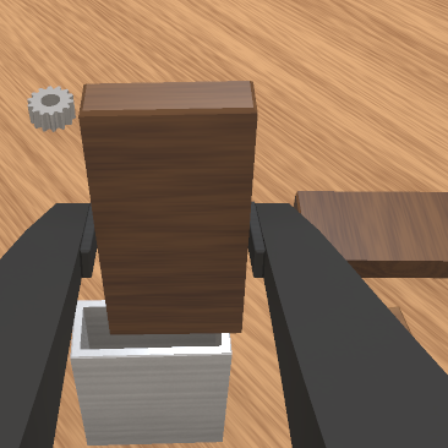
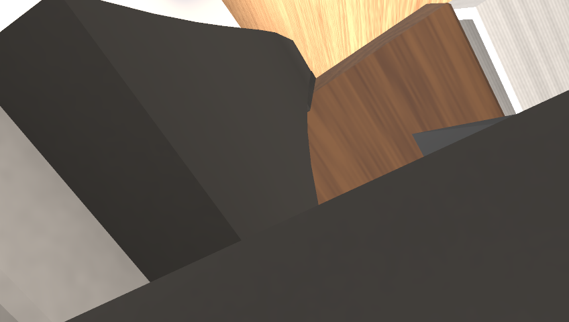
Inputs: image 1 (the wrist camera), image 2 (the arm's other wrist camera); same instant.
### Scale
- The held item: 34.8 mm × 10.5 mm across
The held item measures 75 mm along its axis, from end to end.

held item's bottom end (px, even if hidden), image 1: [175, 319]
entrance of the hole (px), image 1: [151, 326]
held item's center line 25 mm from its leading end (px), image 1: [173, 259]
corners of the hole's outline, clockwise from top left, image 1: [83, 307], [218, 303], [222, 346], [79, 349]
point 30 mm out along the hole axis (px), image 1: [148, 256]
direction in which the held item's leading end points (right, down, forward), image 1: [0.02, 0.75, 0.66]
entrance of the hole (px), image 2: [490, 91]
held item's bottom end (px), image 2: [472, 67]
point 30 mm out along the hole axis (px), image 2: [382, 162]
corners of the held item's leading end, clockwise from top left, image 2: [432, 4], [451, 4], [511, 129], [490, 121]
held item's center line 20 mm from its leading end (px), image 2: [399, 116]
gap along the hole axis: 0.7 mm
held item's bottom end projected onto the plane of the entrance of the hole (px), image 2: [475, 66]
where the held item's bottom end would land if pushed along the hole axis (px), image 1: [175, 320]

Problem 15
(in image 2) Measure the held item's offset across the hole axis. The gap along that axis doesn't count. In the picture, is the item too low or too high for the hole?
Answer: It's too high in the picture.

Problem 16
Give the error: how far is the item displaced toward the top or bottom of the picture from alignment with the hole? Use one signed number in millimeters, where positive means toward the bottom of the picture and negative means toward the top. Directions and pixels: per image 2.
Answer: -6.8 mm

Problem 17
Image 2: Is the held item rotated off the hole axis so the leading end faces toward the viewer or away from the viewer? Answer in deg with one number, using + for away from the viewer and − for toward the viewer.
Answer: -2

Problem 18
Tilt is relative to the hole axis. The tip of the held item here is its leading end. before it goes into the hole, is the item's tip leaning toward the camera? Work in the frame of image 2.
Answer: yes

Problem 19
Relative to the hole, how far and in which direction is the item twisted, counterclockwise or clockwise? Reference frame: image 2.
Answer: It's twisted 2° clockwise.

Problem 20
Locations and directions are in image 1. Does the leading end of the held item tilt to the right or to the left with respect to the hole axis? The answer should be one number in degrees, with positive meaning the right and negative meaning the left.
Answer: +1

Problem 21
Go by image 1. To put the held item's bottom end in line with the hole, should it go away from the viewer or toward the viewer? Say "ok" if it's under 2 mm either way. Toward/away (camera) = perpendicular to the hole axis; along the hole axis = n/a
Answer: ok

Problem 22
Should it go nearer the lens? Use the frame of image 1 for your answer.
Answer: Yes

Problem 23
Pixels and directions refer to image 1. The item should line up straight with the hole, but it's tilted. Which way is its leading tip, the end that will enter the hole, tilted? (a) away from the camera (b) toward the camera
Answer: b

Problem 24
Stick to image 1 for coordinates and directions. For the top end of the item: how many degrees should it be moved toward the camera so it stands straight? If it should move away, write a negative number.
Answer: +2°
